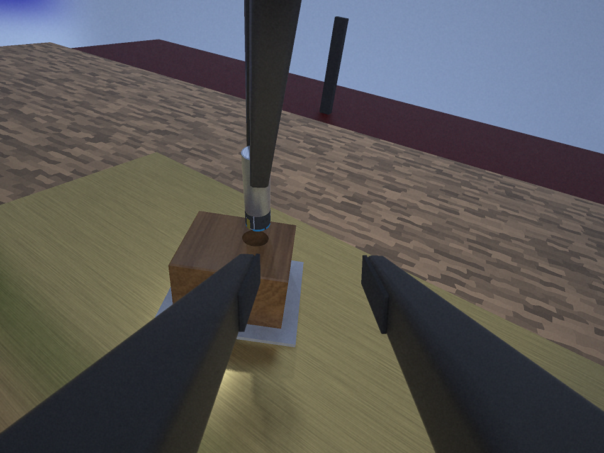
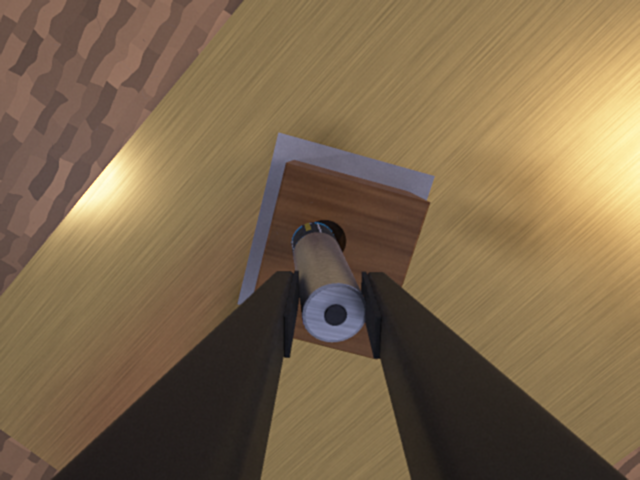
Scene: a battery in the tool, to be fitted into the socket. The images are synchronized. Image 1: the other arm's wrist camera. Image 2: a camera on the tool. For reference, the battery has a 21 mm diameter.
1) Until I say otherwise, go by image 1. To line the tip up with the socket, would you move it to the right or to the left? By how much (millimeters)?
1 mm left
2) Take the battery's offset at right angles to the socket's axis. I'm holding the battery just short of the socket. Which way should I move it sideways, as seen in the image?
Left.
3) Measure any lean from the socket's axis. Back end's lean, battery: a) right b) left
b
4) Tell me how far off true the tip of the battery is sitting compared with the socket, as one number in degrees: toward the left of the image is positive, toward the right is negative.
-4.4°
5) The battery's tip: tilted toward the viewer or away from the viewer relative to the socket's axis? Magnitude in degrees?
7.9 deg away
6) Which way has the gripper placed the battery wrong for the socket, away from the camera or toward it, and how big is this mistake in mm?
Away from the camera, 6 mm.
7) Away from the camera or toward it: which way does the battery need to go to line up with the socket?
toward
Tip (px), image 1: [258, 223]
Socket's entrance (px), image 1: [255, 238]
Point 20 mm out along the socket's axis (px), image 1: [256, 219]
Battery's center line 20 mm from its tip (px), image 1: [257, 205]
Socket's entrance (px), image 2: [324, 241]
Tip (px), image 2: [313, 242]
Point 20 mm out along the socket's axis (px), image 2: [324, 251]
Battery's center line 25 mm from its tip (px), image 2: [319, 261]
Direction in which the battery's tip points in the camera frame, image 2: [-0.11, -0.31, 0.94]
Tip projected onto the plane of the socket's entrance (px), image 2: [313, 237]
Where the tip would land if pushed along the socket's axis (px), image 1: [257, 234]
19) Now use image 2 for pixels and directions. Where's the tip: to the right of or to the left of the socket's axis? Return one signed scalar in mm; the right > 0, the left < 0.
-5
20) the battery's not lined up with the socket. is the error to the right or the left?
to the left
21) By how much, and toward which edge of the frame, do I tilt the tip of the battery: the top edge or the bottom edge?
5.4° toward the bottom edge
